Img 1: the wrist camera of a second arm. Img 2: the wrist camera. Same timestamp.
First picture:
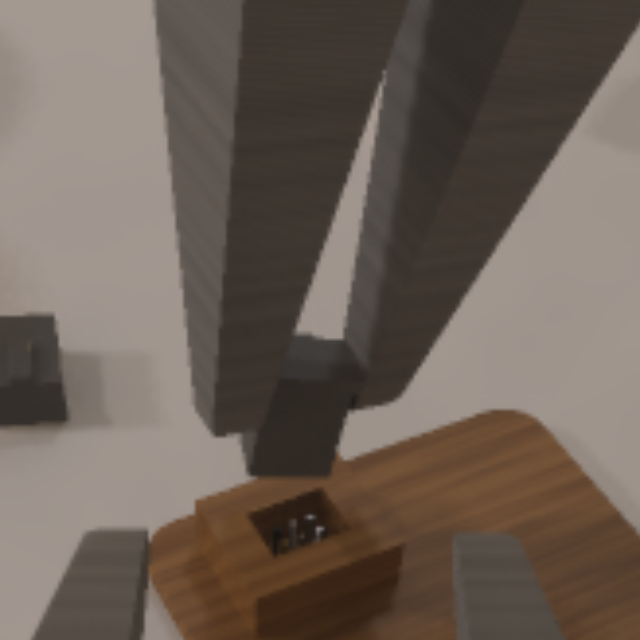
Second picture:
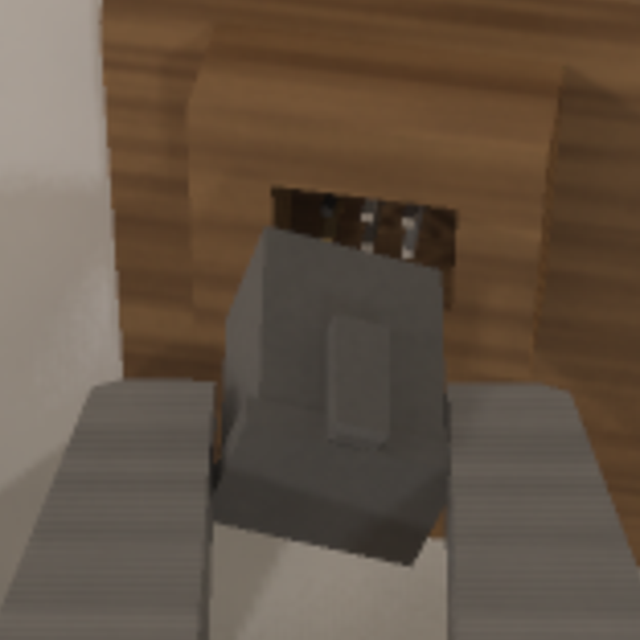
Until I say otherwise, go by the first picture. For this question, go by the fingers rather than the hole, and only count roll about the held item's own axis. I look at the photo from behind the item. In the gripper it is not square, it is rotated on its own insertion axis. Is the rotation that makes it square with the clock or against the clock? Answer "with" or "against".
against
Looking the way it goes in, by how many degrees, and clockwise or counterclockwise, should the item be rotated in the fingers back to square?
It should be rotated 18° counterclockwise back to square.
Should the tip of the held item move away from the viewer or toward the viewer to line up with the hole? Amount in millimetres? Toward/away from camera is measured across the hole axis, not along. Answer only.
3.2 mm toward
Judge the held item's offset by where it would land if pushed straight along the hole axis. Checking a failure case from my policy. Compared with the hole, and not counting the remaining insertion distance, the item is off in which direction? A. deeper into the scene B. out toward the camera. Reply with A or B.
A
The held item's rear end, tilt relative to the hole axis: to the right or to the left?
right
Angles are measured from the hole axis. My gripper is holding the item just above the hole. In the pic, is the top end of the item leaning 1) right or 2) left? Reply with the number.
1
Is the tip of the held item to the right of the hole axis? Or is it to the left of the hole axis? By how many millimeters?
2.2 mm left
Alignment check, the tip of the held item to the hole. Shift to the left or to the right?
right
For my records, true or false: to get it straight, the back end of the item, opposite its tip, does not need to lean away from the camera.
True
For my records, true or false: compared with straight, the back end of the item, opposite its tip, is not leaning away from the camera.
False
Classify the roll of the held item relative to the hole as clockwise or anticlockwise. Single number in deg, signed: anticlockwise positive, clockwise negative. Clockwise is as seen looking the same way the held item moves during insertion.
-18
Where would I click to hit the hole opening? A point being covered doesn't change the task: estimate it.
(298, 521)
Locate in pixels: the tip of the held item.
(283, 459)
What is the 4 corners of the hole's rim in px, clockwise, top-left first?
(245, 514), (321, 487), (351, 529), (274, 557)
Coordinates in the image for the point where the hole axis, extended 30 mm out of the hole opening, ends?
(307, 344)
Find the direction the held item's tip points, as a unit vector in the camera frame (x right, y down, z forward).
[-0.19, 0.67, 0.72]
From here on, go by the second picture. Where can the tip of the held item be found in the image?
(333, 290)
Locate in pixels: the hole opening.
(363, 249)
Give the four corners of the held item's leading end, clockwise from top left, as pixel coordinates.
(265, 222), (441, 266), (397, 356), (226, 314)
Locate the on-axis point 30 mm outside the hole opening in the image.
(267, 620)
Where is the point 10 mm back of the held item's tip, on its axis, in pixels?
(331, 415)
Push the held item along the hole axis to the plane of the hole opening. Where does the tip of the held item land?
(357, 199)
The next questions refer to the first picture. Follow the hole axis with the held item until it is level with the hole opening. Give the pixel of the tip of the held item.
(282, 502)
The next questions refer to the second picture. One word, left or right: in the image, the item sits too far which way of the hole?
left
